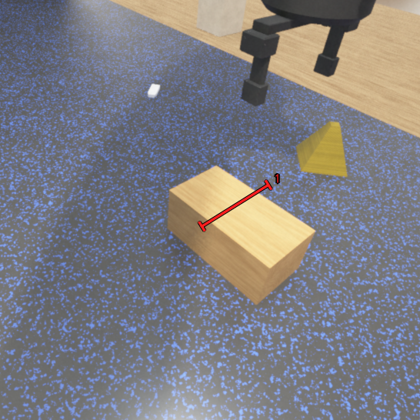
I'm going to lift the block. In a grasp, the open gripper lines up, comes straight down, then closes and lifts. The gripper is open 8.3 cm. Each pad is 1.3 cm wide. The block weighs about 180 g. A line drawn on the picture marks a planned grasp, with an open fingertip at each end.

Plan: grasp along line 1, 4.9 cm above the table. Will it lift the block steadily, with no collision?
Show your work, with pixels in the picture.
Open fingertips: (201, 226) and (268, 184)
Way in: clear.
Between the pads: nothing. They close 0.2 cm short of it.
Answer: No
